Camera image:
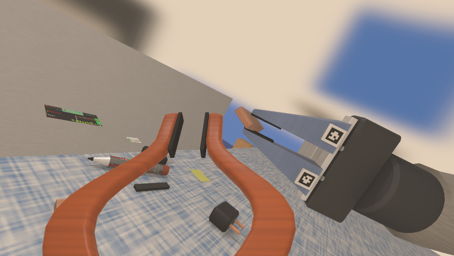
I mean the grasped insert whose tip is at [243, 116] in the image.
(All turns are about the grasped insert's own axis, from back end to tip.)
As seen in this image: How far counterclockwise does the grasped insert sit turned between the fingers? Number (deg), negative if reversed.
-25.7

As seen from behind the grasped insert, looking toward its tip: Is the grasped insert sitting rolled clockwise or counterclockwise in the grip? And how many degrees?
25.7 deg counterclockwise
